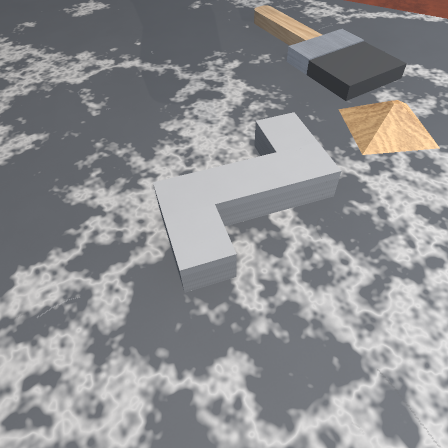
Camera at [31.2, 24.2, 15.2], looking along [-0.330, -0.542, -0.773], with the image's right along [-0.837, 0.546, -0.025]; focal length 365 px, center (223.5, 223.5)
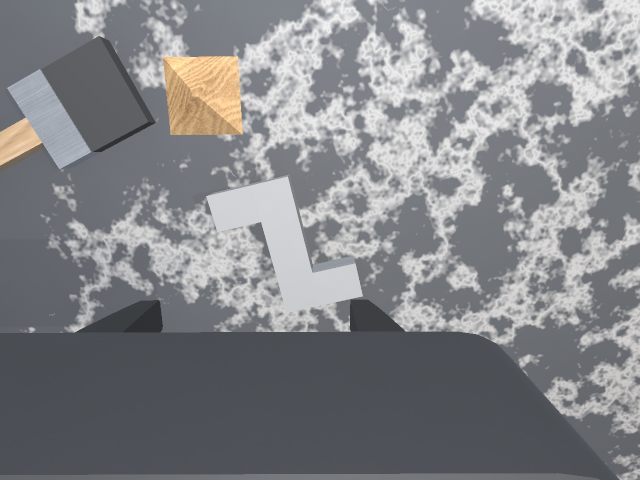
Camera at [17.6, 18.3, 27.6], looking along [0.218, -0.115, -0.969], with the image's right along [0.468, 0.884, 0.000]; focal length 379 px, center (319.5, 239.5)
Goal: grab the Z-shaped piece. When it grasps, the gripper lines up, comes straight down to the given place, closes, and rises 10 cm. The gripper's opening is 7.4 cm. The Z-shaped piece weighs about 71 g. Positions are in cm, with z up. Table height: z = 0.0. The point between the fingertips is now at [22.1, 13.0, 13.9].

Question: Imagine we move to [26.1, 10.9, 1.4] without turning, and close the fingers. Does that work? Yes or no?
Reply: No

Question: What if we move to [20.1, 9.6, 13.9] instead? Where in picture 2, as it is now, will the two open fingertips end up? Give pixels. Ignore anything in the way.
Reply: [60, 308] and [249, 307]

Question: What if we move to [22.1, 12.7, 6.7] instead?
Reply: [208, 261] and [336, 261]

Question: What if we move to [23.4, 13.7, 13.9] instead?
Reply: [194, 332] and [380, 331]

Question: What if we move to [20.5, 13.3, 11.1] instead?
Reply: [170, 255] and [334, 255]

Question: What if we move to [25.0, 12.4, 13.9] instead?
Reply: [187, 377] and [367, 376]
